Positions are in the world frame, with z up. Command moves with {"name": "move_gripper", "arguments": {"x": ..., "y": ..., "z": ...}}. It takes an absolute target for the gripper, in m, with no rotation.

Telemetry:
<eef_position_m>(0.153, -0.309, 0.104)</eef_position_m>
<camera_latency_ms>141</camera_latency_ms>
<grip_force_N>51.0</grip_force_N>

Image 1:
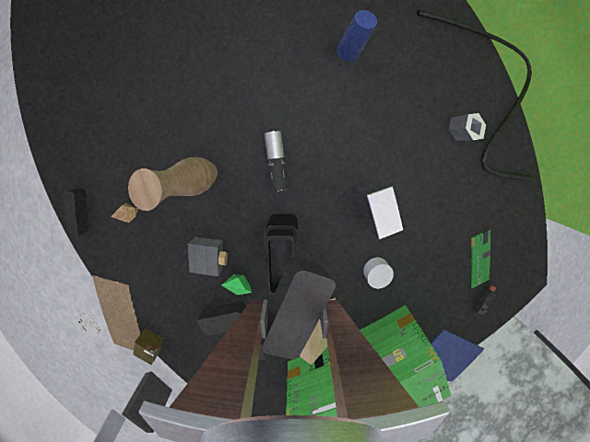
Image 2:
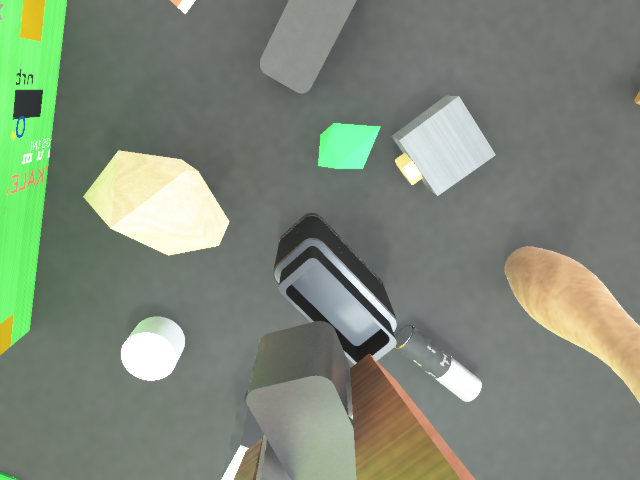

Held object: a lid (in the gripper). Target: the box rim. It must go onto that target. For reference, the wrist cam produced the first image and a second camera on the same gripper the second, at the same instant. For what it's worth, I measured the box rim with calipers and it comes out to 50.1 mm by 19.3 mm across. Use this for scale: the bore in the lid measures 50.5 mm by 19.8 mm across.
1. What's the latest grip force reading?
51.0 N

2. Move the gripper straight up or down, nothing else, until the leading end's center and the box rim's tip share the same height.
{"name": "move_gripper", "arguments": {"x": 0.153, "y": -0.309, "z": 0.062}}
